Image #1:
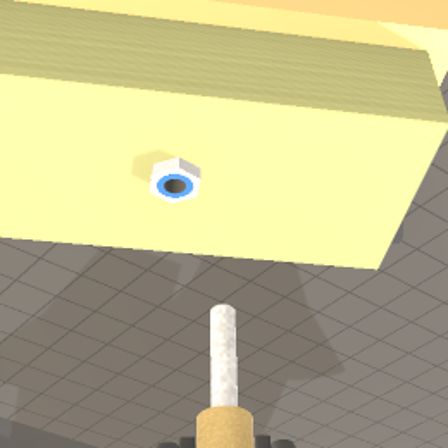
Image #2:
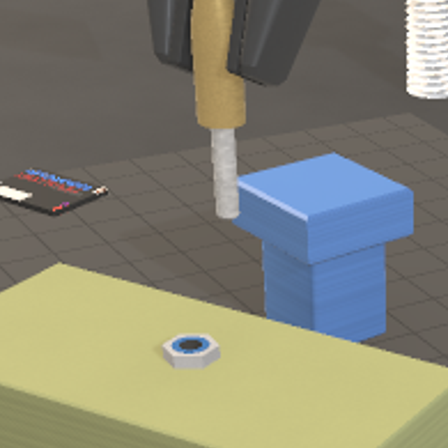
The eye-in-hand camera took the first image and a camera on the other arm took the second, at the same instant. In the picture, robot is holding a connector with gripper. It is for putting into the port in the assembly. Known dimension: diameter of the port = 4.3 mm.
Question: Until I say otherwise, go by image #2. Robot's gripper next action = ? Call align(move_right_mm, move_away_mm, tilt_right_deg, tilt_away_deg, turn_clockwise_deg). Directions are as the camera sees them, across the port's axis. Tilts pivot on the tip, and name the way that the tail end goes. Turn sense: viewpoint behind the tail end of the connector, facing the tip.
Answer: align(-8.3, 2.7, 0, 0, 0)
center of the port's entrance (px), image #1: (175,186)
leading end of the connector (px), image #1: (222,308)
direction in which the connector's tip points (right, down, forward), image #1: [-0.02, -0.64, 0.77]
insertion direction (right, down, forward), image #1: [-0.02, -0.64, 0.77]
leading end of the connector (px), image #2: (228,216)
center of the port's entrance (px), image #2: (190,344)
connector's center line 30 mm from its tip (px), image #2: (217,53)
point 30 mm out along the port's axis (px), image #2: (178,195)
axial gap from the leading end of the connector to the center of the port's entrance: 26.7 mm
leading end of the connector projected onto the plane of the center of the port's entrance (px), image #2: (237,348)
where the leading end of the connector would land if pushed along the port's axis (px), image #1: (220,179)
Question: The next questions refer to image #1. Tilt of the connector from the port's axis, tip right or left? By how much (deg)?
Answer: 0 degrees
